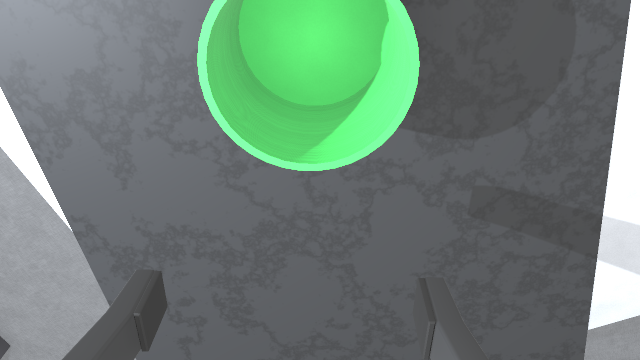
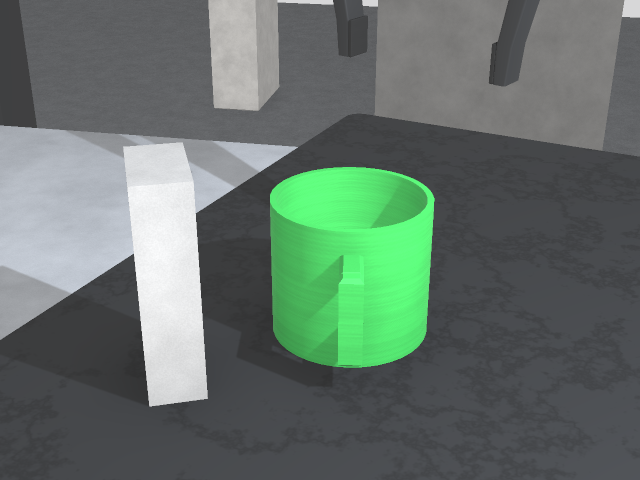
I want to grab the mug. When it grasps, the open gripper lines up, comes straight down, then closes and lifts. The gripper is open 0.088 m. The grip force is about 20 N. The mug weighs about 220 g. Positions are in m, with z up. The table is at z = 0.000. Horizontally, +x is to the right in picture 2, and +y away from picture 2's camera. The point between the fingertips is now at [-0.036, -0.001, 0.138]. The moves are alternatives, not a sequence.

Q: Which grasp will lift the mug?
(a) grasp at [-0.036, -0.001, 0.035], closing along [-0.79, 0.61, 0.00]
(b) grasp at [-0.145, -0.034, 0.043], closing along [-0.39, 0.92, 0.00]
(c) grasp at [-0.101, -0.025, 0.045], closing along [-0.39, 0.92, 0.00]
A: (c)

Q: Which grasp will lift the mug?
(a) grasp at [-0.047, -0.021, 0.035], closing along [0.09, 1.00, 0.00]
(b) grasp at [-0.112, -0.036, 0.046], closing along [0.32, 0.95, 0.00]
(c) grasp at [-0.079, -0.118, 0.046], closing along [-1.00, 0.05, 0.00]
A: (c)

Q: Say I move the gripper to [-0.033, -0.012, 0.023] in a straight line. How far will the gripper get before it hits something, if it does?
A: All the way

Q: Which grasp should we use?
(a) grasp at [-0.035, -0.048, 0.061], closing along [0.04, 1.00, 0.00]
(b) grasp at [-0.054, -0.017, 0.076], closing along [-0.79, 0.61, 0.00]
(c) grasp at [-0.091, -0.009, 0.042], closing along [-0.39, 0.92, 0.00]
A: (c)

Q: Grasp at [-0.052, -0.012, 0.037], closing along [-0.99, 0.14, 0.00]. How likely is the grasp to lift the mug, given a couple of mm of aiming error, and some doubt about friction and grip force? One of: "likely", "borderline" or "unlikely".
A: unlikely

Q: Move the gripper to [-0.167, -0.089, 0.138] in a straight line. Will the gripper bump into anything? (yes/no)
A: no

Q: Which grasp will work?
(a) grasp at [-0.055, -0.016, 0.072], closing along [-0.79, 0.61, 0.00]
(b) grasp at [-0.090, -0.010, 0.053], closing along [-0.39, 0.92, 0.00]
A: (b)
